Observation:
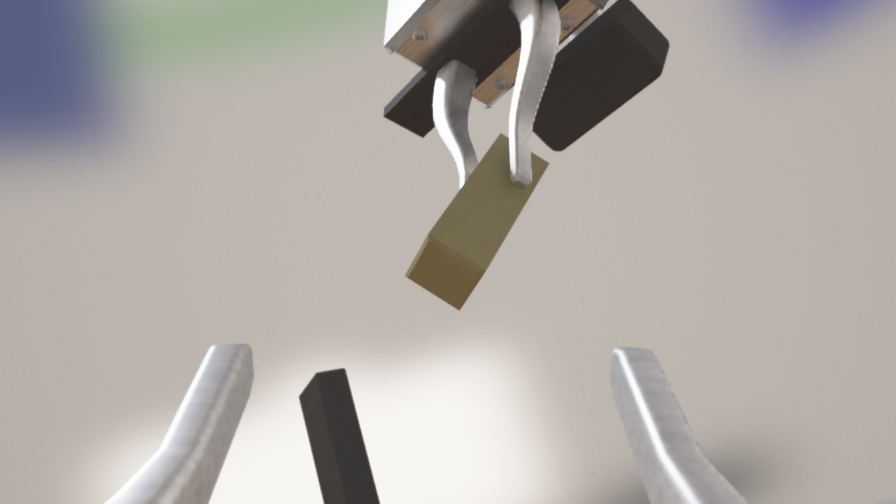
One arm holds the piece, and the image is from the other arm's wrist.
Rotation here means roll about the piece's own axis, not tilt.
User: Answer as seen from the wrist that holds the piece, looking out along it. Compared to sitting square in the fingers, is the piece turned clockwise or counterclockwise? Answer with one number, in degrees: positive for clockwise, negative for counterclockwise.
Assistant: 16.3
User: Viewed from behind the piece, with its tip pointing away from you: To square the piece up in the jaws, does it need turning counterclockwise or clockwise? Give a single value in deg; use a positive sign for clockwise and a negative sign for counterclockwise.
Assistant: -16.3
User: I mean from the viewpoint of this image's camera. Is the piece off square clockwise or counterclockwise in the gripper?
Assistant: Counterclockwise
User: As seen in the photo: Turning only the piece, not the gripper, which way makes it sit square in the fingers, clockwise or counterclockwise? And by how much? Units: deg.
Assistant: 16.3° clockwise
